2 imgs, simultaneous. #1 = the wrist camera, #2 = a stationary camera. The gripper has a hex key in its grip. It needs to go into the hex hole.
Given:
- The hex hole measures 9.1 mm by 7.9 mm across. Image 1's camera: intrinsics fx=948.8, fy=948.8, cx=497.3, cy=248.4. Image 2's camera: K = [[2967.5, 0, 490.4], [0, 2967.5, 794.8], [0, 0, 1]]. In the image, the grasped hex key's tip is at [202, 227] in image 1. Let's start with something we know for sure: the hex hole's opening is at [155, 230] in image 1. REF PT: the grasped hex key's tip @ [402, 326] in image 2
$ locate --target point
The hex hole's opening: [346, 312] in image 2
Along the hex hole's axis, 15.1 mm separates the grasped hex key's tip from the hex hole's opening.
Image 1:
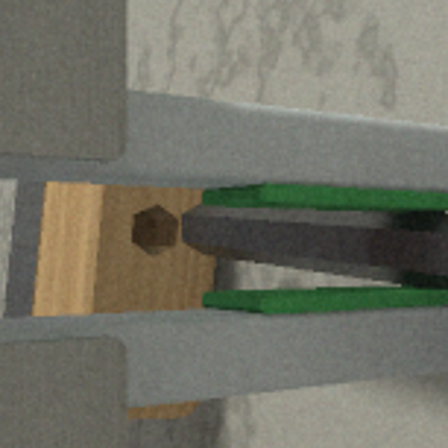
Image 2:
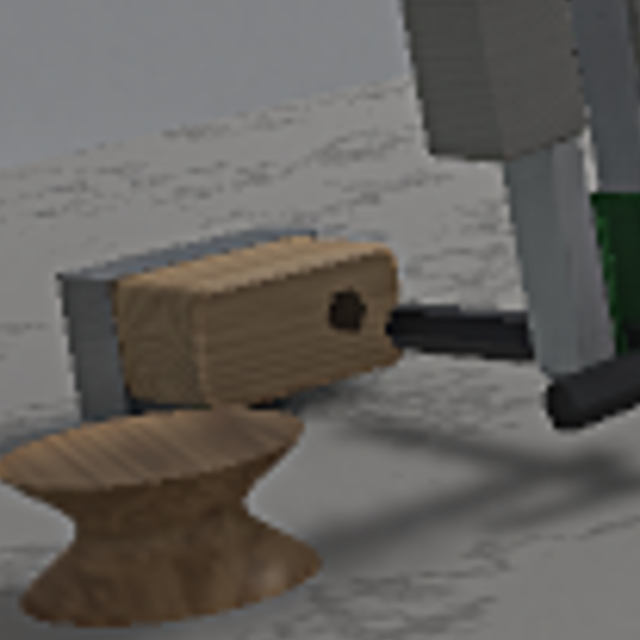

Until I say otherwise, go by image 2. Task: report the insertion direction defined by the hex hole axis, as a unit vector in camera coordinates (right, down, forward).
[-0.64, -0.19, 0.75]
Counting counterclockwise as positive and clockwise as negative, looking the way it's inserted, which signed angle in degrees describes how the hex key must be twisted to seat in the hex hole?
-5°
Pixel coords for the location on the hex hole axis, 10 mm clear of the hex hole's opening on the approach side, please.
[381, 316]
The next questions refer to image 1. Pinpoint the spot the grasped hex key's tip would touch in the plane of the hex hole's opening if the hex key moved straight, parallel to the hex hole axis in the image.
[163, 228]
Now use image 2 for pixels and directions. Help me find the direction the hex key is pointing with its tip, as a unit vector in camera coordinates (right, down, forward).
[-0.60, -0.17, 0.78]
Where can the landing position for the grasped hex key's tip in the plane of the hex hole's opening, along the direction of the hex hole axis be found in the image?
[350, 319]
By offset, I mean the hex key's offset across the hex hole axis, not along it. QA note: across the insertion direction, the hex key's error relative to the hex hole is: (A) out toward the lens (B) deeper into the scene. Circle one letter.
B
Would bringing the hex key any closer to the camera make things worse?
No
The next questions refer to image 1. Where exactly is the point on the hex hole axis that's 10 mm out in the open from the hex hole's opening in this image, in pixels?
[180, 230]
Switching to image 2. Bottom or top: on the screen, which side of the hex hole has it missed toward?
bottom
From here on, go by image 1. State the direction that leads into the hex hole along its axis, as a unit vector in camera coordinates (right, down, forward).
[-0.67, -0.01, 0.74]
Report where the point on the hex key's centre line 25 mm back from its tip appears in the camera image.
[276, 235]
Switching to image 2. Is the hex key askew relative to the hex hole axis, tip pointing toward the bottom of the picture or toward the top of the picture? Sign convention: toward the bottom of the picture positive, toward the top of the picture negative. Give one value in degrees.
+1
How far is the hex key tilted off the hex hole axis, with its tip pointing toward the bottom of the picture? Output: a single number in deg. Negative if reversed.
+1
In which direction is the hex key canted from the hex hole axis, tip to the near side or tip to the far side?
Far side
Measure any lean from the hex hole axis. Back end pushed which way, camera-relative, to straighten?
Away from the camera.
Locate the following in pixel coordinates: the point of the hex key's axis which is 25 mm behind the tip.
[487, 333]
